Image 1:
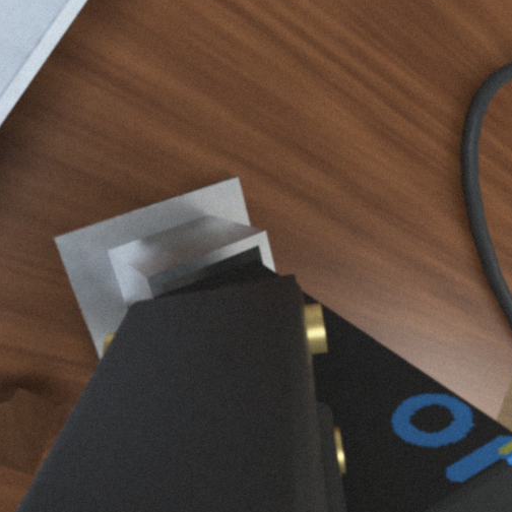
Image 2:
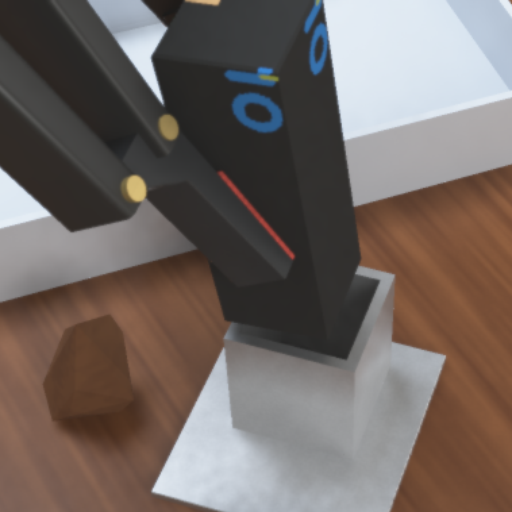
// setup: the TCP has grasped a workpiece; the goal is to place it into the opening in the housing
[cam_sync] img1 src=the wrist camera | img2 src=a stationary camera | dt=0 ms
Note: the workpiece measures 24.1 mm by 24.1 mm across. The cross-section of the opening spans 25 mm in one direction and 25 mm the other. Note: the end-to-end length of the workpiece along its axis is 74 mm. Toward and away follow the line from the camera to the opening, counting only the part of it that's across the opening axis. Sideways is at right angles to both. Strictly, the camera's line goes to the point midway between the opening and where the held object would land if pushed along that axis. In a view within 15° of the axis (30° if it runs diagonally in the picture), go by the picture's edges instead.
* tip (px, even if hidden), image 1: (218, 324)
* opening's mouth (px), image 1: (225, 312)
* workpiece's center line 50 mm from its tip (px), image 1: (336, 452)
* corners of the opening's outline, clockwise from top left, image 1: (161, 284), (258, 244), (281, 336), (192, 381)
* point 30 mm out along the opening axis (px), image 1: (295, 355)
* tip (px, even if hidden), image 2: (294, 291)
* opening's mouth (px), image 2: (311, 305)
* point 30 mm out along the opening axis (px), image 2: (309, 209)
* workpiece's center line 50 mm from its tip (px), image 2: (258, 122)
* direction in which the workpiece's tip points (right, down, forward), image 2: [0.09, 0.59, 0.80]
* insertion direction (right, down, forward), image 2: [-0.02, 0.61, 0.79]
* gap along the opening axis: 4 mm
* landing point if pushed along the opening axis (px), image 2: (294, 302)
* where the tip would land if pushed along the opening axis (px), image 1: (211, 319)
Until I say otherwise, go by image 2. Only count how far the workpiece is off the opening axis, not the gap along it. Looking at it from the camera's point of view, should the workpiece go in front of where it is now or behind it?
front
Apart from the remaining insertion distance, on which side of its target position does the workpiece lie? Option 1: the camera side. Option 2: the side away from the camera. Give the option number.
2
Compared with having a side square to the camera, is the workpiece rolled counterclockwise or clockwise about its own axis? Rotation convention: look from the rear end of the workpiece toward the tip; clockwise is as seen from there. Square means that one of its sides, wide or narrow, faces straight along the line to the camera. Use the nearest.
clockwise
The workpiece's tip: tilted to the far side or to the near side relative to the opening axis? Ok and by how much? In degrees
far side, 1 degree
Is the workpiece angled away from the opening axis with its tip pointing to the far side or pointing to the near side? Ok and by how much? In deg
far side, 1 degree
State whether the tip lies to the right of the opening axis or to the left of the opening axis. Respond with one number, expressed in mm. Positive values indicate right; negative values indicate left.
-4
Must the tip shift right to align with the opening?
yes
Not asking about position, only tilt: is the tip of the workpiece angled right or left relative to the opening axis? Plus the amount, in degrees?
right, 7 degrees
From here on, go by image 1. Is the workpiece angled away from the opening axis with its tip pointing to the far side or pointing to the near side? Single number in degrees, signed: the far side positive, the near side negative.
+1
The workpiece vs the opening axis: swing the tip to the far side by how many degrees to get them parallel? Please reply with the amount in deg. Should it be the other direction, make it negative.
-1
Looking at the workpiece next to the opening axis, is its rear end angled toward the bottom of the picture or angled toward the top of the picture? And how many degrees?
down, 7 degrees
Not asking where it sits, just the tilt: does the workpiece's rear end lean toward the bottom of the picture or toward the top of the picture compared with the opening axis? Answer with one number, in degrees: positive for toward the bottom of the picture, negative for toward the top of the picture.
+7
